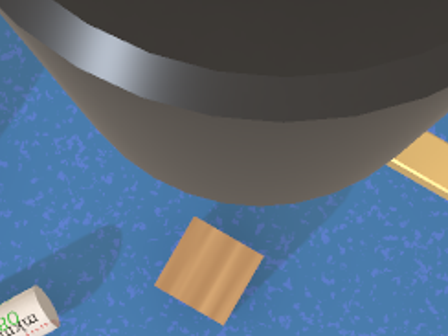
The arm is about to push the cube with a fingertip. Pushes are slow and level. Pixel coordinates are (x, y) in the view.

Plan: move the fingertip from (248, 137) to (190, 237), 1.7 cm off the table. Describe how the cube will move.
It slides, and turns counterclockwise by about 20° (seen from above).
